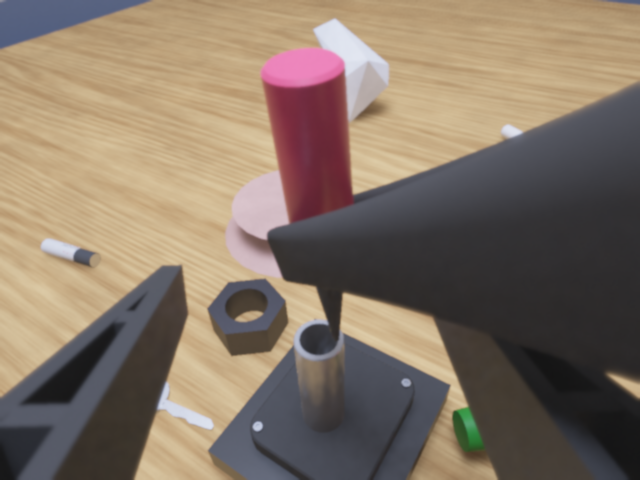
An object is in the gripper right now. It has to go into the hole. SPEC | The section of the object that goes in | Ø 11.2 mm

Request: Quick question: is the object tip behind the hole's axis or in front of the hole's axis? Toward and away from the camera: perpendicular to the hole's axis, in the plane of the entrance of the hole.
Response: In front
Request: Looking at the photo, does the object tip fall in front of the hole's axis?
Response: Yes
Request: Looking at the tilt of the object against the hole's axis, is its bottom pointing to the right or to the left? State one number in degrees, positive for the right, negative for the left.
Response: 3
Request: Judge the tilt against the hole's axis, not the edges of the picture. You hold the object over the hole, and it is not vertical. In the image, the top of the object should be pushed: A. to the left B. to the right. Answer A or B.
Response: B
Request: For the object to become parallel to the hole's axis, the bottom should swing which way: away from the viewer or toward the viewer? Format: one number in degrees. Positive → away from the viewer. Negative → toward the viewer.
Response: -2
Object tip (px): [336, 338]
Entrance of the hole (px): [318, 338]
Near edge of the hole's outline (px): [319, 355]
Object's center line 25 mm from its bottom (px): [330, 292]
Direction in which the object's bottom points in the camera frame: [0.10, 0.73, 0.68]
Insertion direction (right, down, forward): [0.04, 0.75, 0.66]
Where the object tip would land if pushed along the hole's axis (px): [336, 347]
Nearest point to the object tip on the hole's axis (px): [318, 329]
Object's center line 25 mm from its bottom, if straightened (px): [335, 290]
